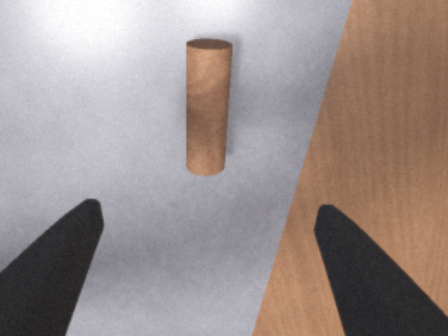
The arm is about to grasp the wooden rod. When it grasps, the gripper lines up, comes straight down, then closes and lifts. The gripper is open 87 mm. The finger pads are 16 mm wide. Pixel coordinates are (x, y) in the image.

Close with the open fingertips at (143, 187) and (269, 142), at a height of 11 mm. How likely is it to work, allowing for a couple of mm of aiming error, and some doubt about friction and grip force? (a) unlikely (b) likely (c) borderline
a
